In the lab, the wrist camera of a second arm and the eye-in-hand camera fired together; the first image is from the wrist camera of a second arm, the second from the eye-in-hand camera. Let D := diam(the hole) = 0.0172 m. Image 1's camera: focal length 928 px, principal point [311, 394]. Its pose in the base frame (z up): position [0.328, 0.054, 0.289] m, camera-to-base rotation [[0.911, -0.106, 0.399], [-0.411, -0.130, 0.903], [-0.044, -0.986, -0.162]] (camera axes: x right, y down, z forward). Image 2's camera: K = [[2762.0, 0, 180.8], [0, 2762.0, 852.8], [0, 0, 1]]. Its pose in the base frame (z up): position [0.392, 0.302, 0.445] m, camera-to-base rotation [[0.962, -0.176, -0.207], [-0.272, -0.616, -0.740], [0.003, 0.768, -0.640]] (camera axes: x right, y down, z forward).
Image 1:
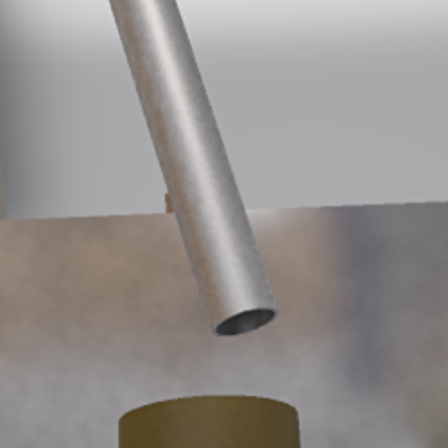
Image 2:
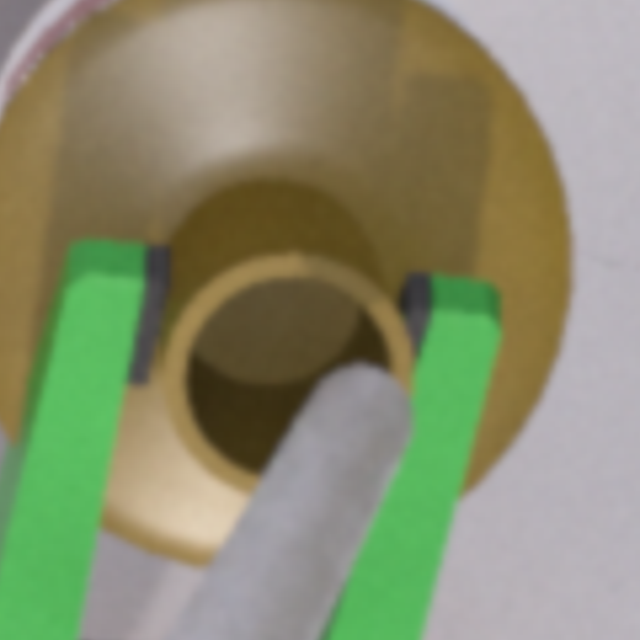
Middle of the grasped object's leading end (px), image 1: [245, 322]
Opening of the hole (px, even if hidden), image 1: [209, 420]
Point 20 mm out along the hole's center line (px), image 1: [201, 261]
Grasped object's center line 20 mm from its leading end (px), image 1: [198, 177]
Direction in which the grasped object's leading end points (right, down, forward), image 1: [0.31, 0.92, -0.23]
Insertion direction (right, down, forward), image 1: [0.08, 0.96, -0.27]
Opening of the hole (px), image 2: [289, 379]
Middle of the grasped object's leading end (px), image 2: [360, 419]
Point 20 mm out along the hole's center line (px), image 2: [305, 449]
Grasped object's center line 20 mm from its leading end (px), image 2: [319, 497]
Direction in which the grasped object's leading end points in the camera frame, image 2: [0.21, -0.42, 0.88]
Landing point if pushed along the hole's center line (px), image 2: [348, 378]
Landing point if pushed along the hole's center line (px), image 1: [251, 418]
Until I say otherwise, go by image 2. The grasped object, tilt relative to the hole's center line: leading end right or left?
Right
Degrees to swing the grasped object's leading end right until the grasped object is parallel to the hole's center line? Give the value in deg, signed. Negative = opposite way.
-13
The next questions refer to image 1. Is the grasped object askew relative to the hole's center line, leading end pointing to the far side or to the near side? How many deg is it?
1° to the far side
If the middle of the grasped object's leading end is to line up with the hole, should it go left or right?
Left
